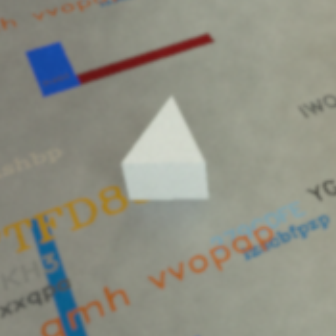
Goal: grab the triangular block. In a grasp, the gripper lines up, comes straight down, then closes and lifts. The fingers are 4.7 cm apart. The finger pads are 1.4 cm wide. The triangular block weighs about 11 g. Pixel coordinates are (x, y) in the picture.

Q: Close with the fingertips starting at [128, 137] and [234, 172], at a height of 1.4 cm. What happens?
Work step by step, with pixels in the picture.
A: Way in: clear.
The fingers overlap it by 0.8 cm from their tips.
Width at the pads: 2.8 cm
Once gripped, the pads press on it head-on.
Weight: about 11 g
Center of mass: [169, 157], 0.3 cm horizontally from the middle of where it's gripped
The pads can hold that.
Answer: It's held firmly, and lifts cleanly.
